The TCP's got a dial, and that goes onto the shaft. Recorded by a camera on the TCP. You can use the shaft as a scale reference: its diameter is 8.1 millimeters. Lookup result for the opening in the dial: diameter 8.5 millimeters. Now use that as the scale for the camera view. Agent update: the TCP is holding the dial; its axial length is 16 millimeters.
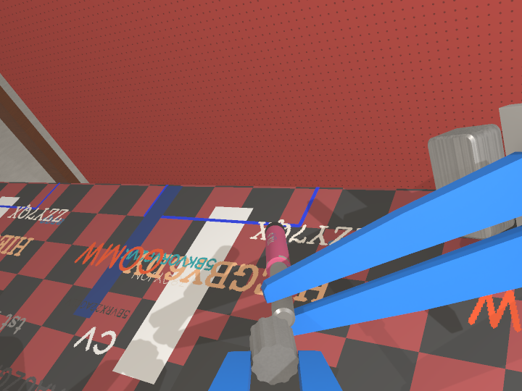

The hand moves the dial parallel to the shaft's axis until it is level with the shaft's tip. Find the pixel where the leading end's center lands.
(270, 319)

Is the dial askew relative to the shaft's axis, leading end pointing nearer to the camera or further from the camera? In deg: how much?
6° nearer

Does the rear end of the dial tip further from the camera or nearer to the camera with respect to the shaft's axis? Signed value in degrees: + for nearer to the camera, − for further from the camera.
-6

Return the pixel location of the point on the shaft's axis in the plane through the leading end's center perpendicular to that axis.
(285, 334)

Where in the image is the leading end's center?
(271, 334)

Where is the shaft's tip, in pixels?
(283, 319)

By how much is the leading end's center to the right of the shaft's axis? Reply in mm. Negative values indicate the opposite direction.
-4.6

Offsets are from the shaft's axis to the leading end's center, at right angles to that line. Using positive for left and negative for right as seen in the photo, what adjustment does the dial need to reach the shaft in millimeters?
-4.6 mm

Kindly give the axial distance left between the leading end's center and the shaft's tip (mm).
11.3
